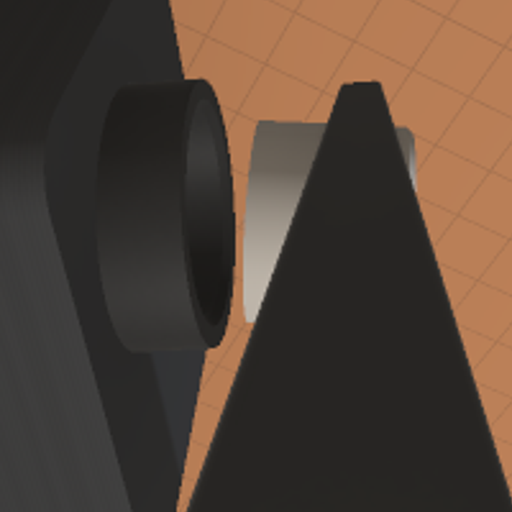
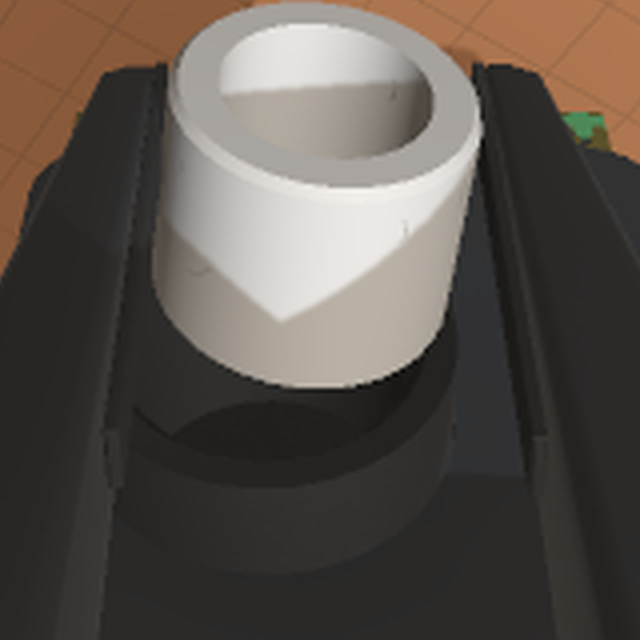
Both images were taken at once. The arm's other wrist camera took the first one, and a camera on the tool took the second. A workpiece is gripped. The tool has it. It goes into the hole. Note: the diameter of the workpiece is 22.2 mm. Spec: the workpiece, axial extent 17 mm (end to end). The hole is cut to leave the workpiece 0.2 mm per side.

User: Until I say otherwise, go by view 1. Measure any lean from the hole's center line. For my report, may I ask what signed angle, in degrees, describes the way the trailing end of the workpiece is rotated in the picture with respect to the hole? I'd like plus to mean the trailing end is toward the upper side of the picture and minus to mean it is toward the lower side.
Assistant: -6°
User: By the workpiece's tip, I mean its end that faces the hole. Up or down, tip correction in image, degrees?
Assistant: Down 6°
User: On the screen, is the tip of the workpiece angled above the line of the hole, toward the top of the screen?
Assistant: Yes
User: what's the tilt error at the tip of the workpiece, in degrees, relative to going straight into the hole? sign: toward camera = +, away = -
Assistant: +4°
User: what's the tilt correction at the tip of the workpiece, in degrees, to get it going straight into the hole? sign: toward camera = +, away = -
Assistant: -4°
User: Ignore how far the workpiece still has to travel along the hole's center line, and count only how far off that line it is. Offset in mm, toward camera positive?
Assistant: -3 mm
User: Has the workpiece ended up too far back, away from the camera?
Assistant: Yes
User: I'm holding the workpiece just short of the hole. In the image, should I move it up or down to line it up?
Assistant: up
